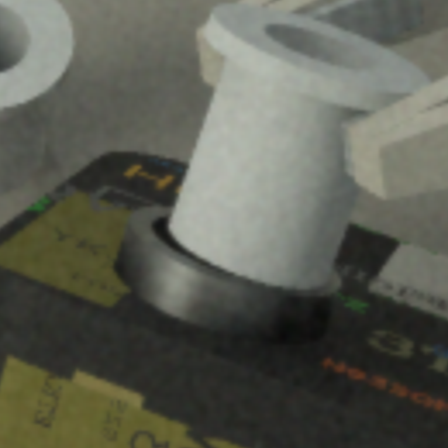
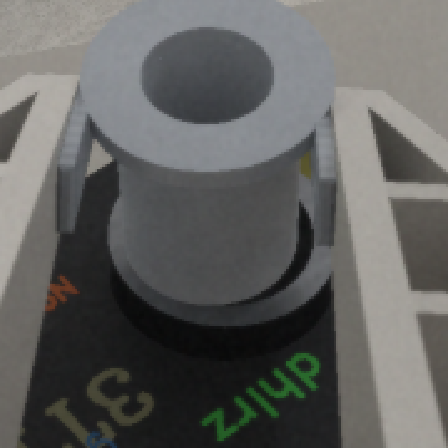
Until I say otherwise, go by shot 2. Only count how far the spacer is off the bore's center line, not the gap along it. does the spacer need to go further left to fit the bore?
no
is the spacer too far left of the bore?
yes
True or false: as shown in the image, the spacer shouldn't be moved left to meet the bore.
True
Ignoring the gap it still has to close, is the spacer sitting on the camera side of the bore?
Yes
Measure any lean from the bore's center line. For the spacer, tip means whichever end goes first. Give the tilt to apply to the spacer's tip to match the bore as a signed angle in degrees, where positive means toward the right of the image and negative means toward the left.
-2°
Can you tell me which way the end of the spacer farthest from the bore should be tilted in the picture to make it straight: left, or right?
Right
